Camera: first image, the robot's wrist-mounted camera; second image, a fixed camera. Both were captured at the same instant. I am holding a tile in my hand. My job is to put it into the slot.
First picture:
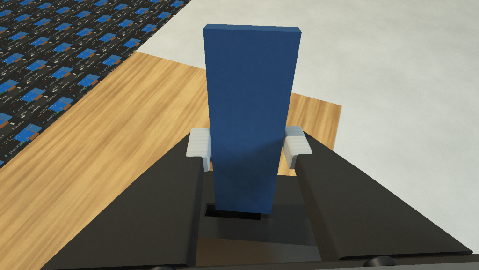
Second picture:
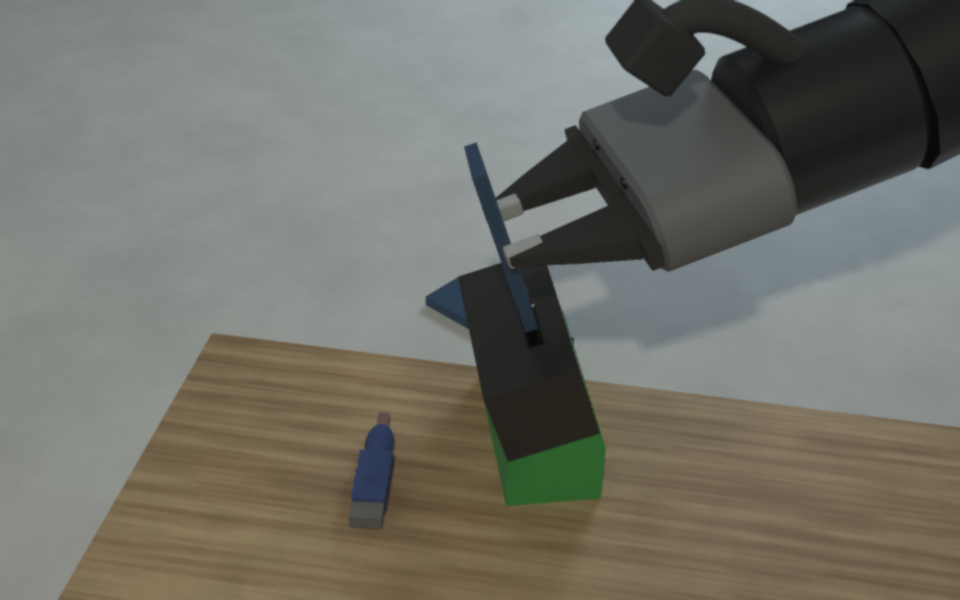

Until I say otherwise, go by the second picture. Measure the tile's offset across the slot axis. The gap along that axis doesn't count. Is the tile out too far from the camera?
Yes
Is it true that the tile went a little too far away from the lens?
Yes
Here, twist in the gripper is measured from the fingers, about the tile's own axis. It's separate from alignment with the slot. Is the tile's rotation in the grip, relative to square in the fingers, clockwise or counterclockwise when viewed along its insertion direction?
Clockwise
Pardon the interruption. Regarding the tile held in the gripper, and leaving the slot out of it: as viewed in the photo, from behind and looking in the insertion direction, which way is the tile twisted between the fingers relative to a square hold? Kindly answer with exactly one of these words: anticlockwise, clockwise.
clockwise
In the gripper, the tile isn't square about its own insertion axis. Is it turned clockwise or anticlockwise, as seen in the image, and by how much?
clockwise, 7°
